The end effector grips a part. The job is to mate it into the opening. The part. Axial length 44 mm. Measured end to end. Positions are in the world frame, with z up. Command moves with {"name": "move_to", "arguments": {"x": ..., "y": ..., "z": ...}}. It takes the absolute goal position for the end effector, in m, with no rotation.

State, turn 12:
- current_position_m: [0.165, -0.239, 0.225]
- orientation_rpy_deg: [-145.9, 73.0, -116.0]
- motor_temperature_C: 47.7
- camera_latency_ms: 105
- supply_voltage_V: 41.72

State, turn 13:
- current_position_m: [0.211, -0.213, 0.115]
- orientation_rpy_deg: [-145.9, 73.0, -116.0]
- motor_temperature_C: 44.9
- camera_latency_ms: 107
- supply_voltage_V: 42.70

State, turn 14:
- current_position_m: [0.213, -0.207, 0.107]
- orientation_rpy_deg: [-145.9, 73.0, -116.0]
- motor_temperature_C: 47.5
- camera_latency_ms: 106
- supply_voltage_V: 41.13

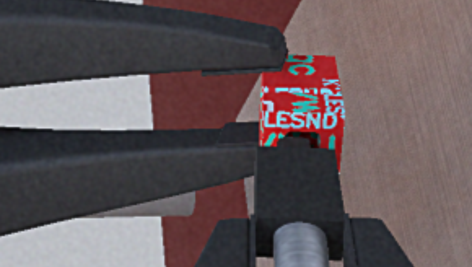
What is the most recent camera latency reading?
106 ms
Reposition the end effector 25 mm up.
{"name": "move_to", "arguments": {"x": 0.213, "y": -0.207, "z": 0.132}}
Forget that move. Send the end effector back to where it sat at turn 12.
{"name": "move_to", "arguments": {"x": 0.165, "y": -0.239, "z": 0.225}}
